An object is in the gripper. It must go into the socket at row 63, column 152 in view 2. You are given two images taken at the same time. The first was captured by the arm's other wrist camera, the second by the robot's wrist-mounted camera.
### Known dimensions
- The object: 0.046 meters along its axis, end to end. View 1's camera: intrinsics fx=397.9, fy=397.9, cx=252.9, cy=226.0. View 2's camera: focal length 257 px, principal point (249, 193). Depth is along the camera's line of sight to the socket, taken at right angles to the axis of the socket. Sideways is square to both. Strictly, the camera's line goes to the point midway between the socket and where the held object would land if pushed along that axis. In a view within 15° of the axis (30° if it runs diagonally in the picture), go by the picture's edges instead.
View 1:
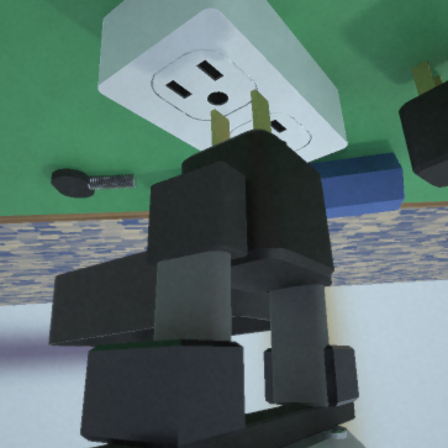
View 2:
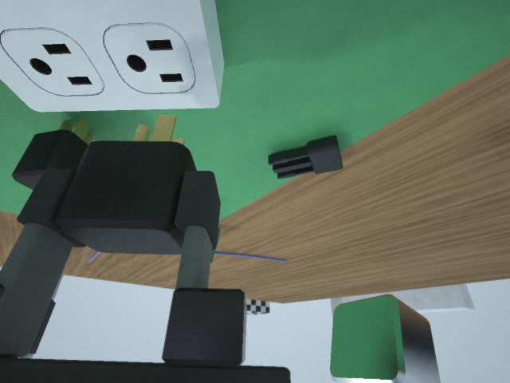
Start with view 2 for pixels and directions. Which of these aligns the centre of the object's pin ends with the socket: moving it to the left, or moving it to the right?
Left
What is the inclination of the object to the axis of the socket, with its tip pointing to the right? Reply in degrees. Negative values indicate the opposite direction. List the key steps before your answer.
Tip at (159, 128)
30 mm back along its center line: (140, 196)
If it were straight, that would be at (141, 196)
The difference has a component of 0.4 px to the left
At about 3.29 px/mm, that's 0.4 / 3.29 = 0.1 mm
Its rear end leans asin(0.1 / 30) = 0° that way
Answer: 0
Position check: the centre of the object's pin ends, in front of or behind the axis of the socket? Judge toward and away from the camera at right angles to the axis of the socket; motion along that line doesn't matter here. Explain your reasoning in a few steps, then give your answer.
View 2: tip at (159, 128), socket at (152, 63)
View 1: tip at (249, 114), socket at (205, 89)
Let g be the gap along the axis, d the offset away from view 2's camera, and s the offset to the right in view 2
s ≈ 8.8 mm
In view 2 it looks 20.3 mm out along the axis: 0.63 g + 0.78 d - 0.05 s = 20.3
In view 1 it looks 6.5 mm out along the axis: 0.77 g - 0.08 d - 0.63 s = 6.5
Solving: g = 17.0 mm, d = 12.9 mm
Answer: Behind
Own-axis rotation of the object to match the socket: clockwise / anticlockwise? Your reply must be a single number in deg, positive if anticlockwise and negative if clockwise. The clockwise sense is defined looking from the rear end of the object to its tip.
2
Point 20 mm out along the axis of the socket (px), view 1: (208, 145)
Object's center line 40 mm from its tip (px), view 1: (261, 255)
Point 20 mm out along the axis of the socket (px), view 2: (139, 101)
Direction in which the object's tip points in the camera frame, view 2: [0.03, -0.87, 0.49]
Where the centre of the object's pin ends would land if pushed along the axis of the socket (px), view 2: (167, 98)
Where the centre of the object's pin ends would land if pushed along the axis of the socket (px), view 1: (245, 64)
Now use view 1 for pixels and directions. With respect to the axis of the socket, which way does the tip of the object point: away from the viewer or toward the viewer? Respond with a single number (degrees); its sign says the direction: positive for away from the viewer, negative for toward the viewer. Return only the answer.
0
